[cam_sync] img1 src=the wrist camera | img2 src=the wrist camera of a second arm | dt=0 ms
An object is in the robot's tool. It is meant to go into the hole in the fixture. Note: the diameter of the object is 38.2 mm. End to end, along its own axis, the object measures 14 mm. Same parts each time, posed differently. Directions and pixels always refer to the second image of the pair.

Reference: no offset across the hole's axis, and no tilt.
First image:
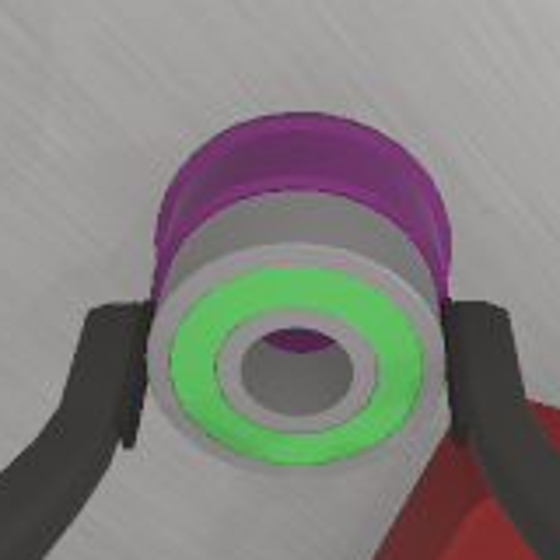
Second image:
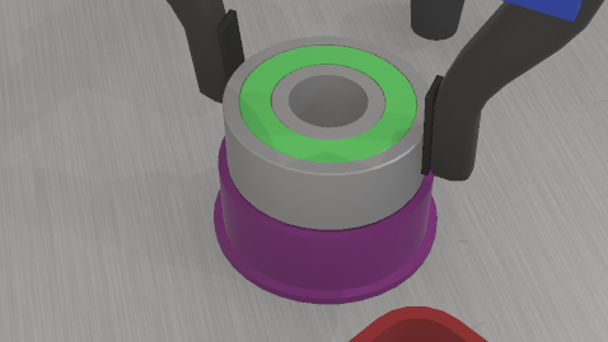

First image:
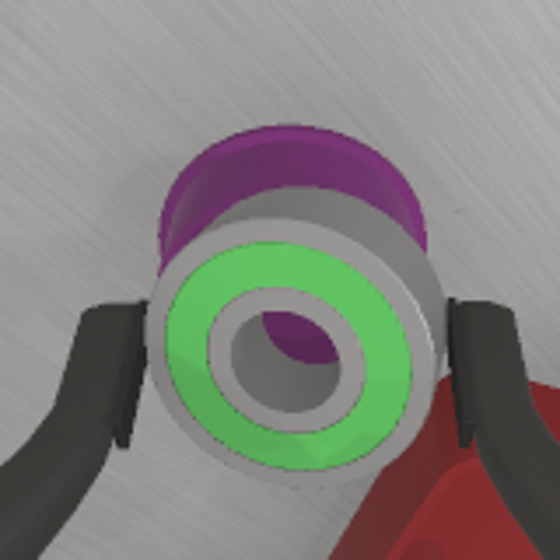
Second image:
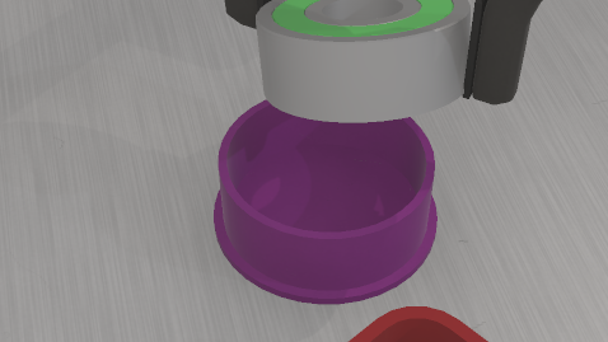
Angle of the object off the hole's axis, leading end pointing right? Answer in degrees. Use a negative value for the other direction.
6
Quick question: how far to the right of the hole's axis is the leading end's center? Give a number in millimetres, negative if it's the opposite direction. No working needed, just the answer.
6.9
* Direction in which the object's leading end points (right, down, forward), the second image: [0.05, 0.81, 0.58]

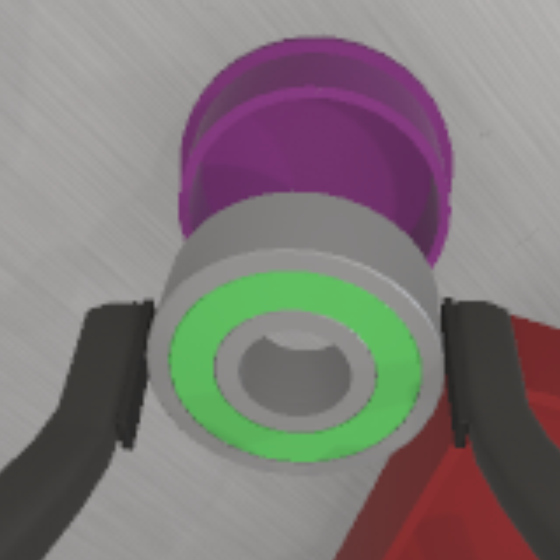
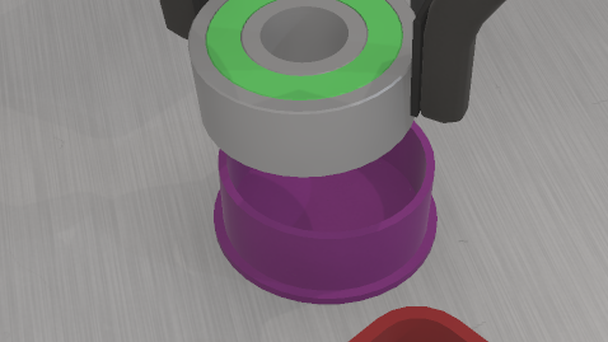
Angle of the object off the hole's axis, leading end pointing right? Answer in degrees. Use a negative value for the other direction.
3
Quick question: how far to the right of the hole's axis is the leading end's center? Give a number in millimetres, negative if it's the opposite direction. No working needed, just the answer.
-3.5
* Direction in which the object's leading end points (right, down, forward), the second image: [0.00, 0.56, 0.83]

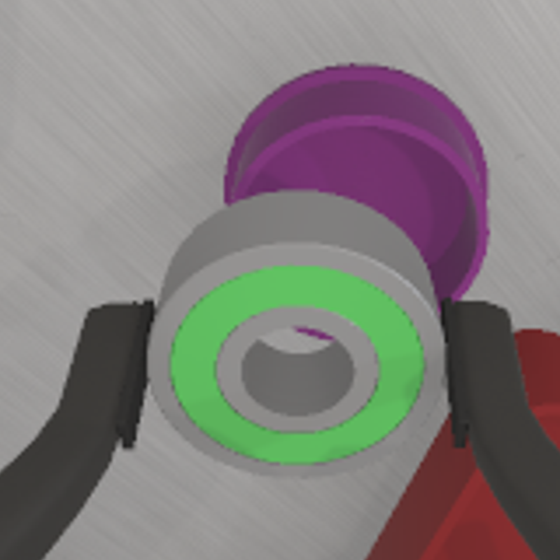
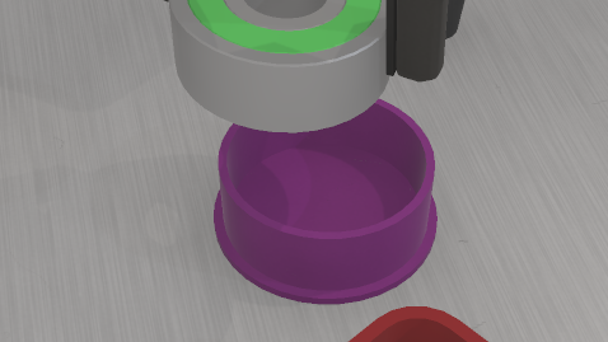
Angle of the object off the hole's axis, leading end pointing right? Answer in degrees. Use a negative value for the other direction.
-2
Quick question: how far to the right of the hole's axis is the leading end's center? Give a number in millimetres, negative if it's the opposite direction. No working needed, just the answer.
-7.9
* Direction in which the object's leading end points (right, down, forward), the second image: [-0.08, 0.57, 0.82]

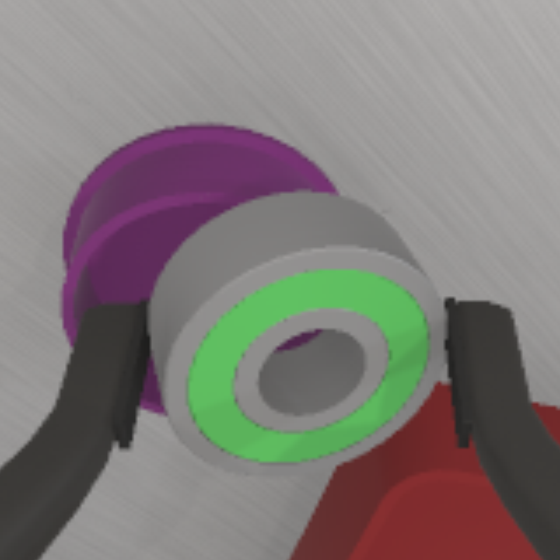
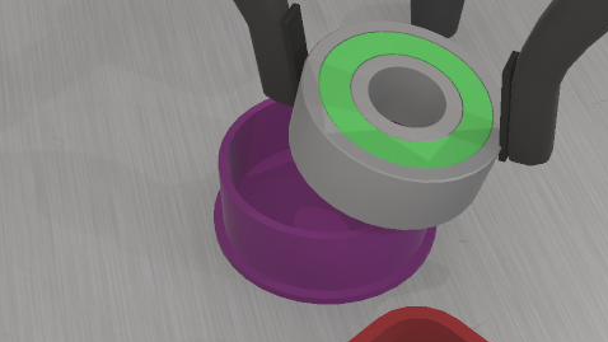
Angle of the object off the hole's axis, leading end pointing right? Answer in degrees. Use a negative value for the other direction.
-11
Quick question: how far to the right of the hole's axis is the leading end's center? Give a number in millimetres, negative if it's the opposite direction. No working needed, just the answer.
11.5
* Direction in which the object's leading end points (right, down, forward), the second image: [-0.24, 0.48, 0.84]
